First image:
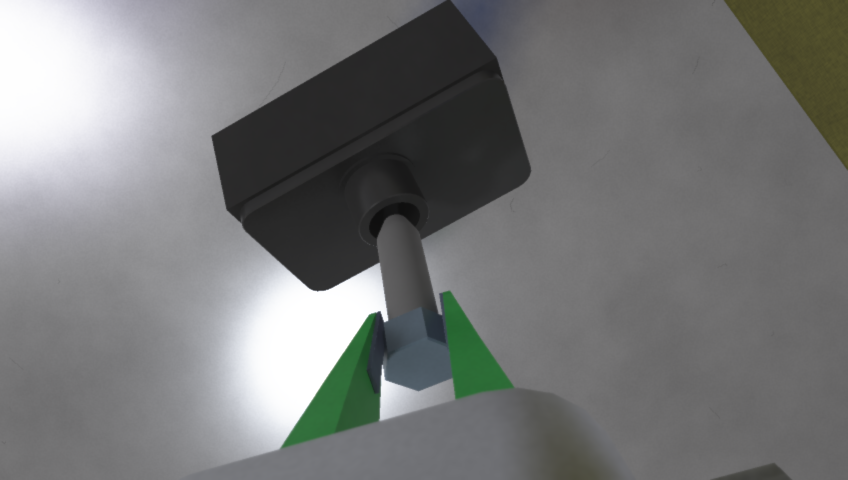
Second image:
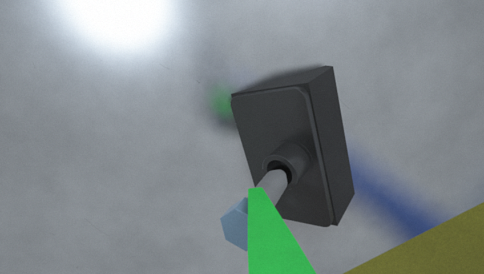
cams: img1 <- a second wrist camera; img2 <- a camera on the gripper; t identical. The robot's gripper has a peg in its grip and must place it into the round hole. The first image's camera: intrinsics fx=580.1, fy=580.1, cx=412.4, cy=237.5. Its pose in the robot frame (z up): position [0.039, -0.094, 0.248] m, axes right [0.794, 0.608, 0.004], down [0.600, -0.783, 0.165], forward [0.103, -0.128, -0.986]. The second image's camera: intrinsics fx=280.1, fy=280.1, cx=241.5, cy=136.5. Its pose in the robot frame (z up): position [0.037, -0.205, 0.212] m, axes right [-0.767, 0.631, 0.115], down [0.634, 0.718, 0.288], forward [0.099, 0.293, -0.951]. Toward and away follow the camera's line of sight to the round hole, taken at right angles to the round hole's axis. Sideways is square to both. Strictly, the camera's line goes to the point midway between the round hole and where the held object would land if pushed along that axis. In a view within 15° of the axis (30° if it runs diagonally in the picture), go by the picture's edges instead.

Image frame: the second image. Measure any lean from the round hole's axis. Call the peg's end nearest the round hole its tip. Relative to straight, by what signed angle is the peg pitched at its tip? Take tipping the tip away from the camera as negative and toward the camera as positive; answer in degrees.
-15°
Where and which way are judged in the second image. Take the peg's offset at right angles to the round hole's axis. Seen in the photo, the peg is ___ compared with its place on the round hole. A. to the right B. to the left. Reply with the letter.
A
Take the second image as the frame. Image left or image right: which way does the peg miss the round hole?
Image right
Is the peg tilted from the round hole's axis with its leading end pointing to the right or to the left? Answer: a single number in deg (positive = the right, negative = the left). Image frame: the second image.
-4
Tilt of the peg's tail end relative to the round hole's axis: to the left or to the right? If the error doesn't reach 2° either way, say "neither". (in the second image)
right
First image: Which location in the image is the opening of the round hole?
(394, 221)
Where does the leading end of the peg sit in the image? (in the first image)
(395, 224)
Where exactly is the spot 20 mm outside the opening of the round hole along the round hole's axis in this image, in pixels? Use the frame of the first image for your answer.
(414, 264)
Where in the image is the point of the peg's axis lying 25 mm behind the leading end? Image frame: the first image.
(405, 273)
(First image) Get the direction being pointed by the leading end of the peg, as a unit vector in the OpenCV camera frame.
[-0.14, -0.63, 0.77]
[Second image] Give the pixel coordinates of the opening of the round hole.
(279, 172)
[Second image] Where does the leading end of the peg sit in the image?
(279, 175)
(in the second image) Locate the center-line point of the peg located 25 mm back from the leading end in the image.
(266, 193)
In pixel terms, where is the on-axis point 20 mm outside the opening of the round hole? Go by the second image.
(262, 189)
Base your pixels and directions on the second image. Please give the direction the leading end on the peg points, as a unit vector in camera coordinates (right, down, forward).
[0.41, -0.28, 0.87]
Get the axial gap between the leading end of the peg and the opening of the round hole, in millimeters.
2.8
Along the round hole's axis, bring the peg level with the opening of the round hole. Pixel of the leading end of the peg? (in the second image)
(281, 173)
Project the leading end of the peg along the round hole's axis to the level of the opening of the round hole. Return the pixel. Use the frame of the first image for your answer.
(393, 218)
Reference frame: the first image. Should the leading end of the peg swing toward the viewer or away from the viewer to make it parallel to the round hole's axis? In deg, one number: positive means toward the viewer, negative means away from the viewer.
+13
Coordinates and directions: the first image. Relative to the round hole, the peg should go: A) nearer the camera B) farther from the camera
B
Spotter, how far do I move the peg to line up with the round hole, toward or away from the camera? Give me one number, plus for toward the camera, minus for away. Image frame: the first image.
-2.0 mm
